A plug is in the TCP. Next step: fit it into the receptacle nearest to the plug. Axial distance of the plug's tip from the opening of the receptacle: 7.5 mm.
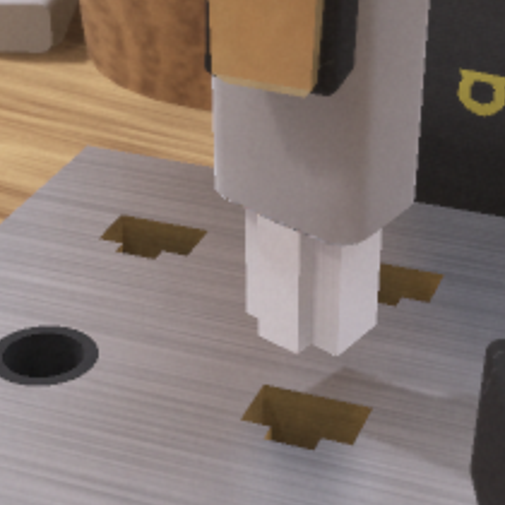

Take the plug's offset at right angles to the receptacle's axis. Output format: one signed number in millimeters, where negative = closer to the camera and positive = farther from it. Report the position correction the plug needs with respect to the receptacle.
-5.9
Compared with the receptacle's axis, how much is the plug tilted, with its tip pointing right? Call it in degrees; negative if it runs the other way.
+1
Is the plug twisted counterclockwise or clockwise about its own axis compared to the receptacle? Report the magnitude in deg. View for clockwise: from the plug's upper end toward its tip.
18 degrees clockwise
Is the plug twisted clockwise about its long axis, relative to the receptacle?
yes
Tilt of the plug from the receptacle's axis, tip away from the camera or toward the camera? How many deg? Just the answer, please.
6 degrees away
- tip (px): [310, 320]
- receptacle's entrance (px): [306, 413]
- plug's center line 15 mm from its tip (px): [313, 196]
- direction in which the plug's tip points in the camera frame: [0.02, 0.77, 0.63]
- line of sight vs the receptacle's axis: 55 degrees
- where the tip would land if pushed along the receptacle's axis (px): [308, 381]
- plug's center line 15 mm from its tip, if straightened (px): [315, 188]
